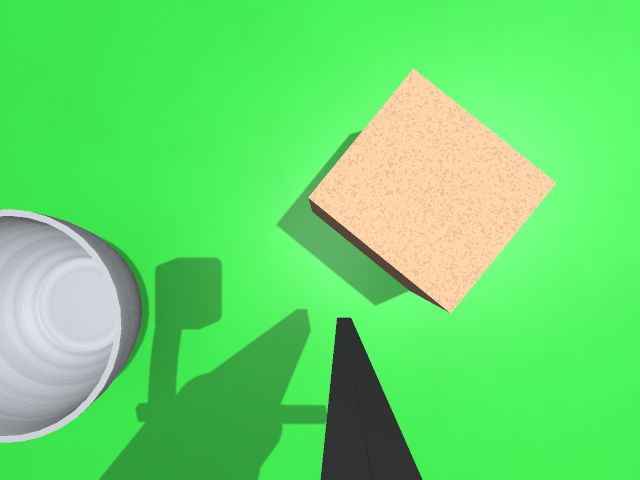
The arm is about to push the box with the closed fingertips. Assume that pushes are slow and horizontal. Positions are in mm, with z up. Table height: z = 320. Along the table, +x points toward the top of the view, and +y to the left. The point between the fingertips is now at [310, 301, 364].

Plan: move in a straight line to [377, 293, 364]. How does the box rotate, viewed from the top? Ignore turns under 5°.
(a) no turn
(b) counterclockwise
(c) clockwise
c

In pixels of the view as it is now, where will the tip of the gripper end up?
[362, 179]
